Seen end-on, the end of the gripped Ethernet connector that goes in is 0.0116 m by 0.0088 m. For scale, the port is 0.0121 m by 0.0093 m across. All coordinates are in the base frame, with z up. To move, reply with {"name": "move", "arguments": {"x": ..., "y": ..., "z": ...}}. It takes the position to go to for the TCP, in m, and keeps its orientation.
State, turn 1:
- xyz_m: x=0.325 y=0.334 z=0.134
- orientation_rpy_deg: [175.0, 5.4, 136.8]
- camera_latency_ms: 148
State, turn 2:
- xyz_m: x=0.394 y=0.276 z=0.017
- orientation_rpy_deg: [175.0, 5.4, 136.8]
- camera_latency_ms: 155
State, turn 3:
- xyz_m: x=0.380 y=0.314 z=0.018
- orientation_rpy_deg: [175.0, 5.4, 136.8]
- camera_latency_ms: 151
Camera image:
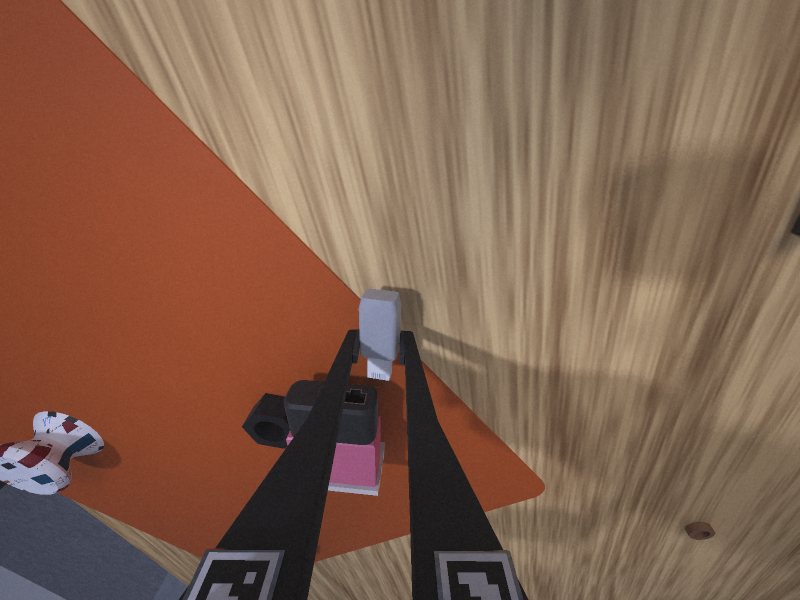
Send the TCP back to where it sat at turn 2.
{"name": "move", "arguments": {"x": 0.394, "y": 0.276, "z": 0.017}}
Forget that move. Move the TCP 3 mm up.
{"name": "move", "arguments": {"x": 0.380, "y": 0.314, "z": 0.021}}
